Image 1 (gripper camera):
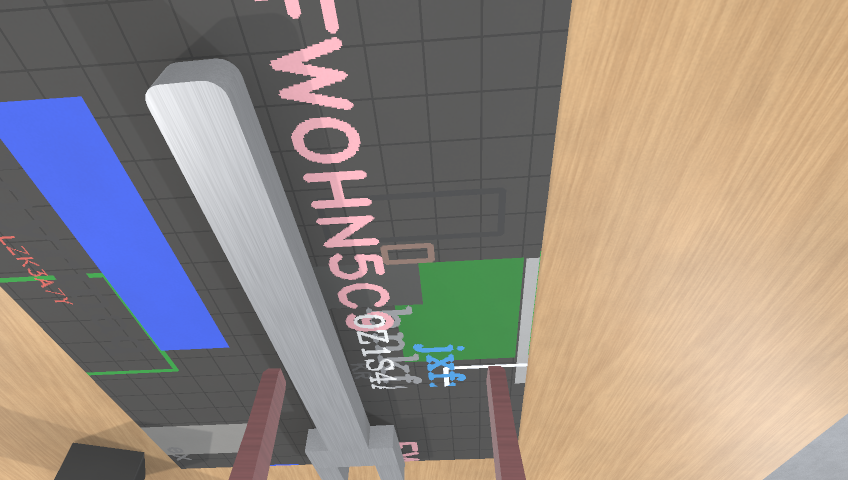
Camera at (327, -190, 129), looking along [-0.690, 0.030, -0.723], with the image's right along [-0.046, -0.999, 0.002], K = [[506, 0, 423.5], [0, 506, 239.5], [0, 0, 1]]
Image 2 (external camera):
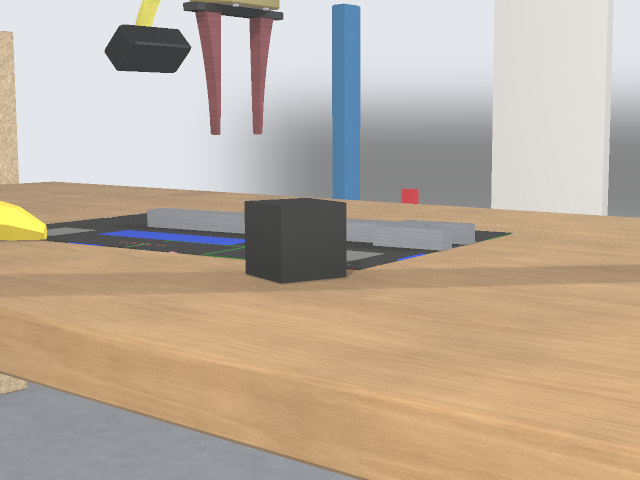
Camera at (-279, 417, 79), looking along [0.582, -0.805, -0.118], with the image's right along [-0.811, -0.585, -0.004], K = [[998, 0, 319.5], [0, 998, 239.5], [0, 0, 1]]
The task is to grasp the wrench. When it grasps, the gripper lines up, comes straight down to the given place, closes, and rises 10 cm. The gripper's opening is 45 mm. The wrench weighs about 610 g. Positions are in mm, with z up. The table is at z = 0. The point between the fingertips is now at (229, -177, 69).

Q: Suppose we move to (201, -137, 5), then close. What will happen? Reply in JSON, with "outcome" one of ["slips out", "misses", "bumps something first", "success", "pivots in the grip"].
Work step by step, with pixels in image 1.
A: Open fingertips: (225, 261) and (353, 259)
Their height above the table: 5 mm
Way in: clear.
The fingers overlap it by 7 mm from their tips.
Width at the pads: 21 mm
Once gripped, the pads press on it head-on.
Weight: about 610 g
Center of mass: (319, 370), 70 mm horizontally from the middle of where it's gripped
That's more twist than the pads can resist.
Answer: {"outcome": "pivots in the grip"}
